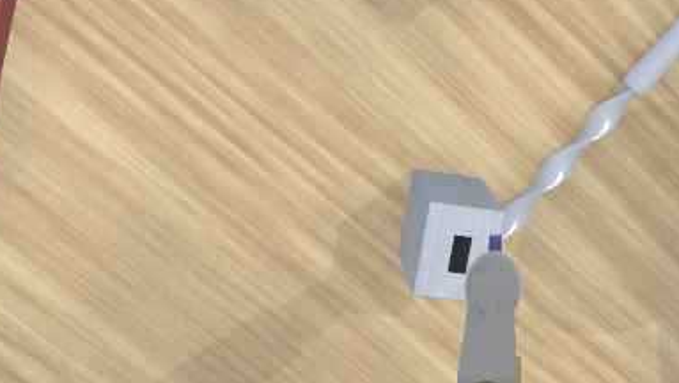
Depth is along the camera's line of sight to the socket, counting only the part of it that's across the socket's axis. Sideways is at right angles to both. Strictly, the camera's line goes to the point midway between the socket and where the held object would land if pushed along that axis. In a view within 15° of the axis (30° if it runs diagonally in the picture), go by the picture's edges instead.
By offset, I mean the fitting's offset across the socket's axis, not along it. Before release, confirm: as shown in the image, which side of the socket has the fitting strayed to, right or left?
Right
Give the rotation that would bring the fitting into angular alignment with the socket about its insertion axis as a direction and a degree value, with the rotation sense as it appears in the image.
clockwise 12 deg
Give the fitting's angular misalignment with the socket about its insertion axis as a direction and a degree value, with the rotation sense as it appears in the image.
anticlockwise 12 deg
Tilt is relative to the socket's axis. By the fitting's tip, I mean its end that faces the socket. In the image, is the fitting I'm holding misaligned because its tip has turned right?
Yes
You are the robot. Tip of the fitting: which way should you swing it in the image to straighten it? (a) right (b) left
b
